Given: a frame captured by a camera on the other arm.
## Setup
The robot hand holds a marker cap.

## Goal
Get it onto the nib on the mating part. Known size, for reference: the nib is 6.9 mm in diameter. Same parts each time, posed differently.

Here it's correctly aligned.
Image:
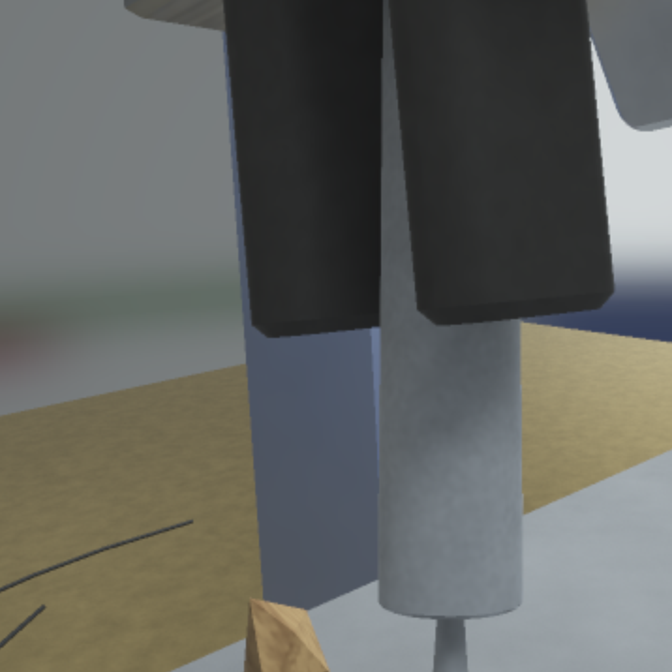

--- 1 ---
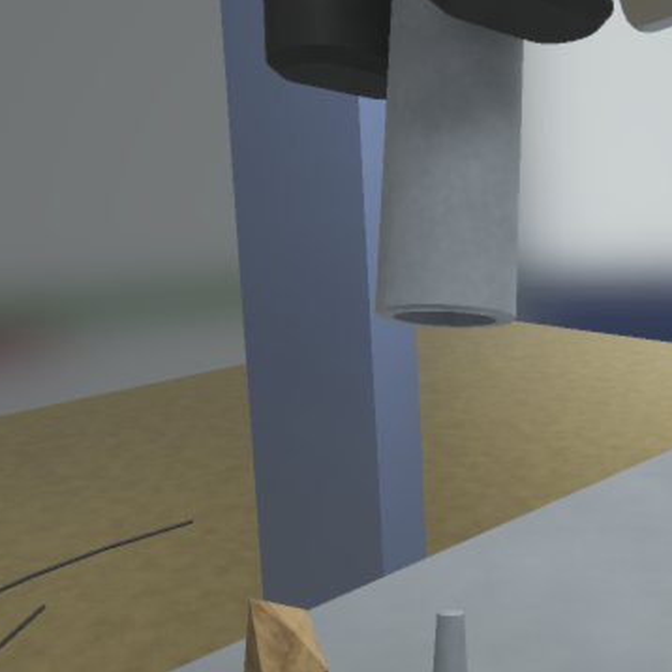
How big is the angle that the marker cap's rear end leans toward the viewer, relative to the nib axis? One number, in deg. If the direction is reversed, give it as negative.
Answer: -3
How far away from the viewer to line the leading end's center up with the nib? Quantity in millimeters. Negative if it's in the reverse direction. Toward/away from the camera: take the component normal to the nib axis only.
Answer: 0
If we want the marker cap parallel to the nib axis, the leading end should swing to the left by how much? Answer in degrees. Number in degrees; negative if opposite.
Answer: -2
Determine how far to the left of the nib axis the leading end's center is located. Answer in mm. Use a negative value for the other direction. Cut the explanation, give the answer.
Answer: 0
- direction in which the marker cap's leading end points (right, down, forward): [-0.04, 0.98, -0.17]
